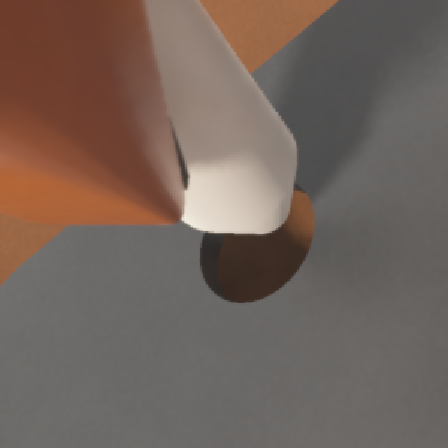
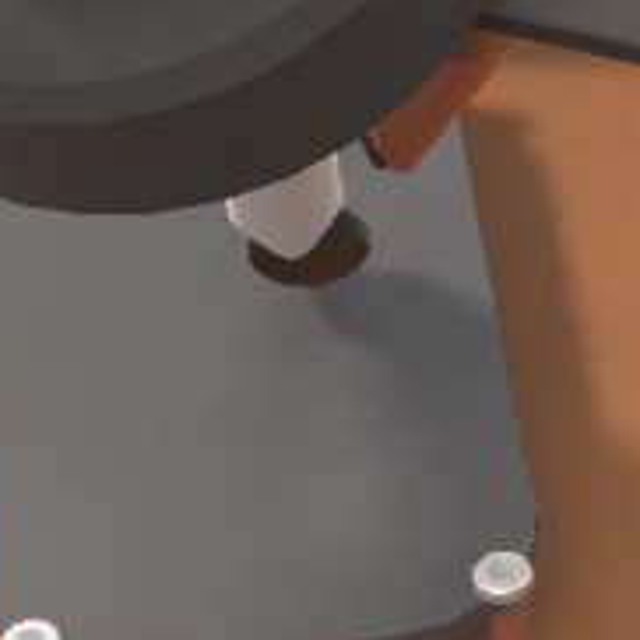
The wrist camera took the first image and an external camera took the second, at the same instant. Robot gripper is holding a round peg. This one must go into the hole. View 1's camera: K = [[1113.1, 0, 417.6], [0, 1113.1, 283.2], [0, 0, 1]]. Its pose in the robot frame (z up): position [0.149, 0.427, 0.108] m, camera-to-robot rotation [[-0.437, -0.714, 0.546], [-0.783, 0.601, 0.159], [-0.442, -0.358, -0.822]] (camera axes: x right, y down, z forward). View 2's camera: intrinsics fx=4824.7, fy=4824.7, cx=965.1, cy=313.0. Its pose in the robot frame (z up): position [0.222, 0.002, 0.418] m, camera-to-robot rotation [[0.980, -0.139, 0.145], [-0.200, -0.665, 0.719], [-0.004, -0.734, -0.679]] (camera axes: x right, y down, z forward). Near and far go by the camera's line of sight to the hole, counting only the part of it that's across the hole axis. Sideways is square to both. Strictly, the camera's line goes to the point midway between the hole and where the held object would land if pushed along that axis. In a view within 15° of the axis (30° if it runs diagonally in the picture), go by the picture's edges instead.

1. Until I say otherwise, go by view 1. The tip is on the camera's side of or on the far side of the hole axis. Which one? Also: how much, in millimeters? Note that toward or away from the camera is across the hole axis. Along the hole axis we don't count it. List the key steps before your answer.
View 1: tip at (266, 211), hole at (255, 238)
View 2: tip at (292, 240), hole at (309, 245)
Let g be the gap along the axis, d the offset away from view 1's camera, and s the offset downward in view 1
s ≈ -3.1 mm
In view 1 it looks 0.7 mm out along the axis: 0.68 g + 0.73 d + 0.01 s = 0.7
In view 2 it looks -1.9 mm across the axis (right is positive): 0.93 d - 0.36 s = -1.9
Solving: g = 4.6 mm, d = -3.2 mm
Final answer: camera's side, 3.2 mm
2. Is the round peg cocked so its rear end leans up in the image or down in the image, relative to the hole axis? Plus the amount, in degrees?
up, 9 degrees
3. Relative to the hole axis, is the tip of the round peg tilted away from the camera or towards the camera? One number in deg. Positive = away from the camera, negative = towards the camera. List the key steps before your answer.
Tip at (266, 211)
20 mm back along its center line: (179, 106)
If it were straight, that would be at (147, 124)
The difference has a component of 13.1 px towards the camera
At about 7.16 px/mm, that's 13.1 / 7.16 = 1.8 mm
Its rear end leans asin(1.8 / 20) = 5° that way, so its tip points away from the camera
Final answer: 5
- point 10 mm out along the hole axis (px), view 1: (202, 201)
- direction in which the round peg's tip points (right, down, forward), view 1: [0.28, 0.43, 0.86]
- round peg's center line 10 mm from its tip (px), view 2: (283, 190)
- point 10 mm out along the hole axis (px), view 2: (301, 185)
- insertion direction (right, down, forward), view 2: [0.00, 0.73, 0.68]
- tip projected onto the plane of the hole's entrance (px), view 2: (296, 268)
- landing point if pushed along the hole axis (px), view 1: (289, 229)
